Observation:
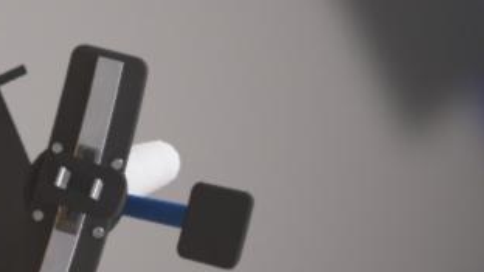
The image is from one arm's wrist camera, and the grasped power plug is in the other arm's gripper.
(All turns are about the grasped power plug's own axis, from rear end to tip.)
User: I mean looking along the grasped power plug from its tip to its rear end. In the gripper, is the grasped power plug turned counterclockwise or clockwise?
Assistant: clockwise
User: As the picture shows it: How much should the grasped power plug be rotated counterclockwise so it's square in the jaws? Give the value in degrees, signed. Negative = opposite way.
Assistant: 3.5
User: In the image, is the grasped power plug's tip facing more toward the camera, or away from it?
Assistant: toward
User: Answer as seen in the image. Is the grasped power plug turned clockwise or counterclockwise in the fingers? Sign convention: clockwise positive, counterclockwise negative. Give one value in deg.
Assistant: 3.5
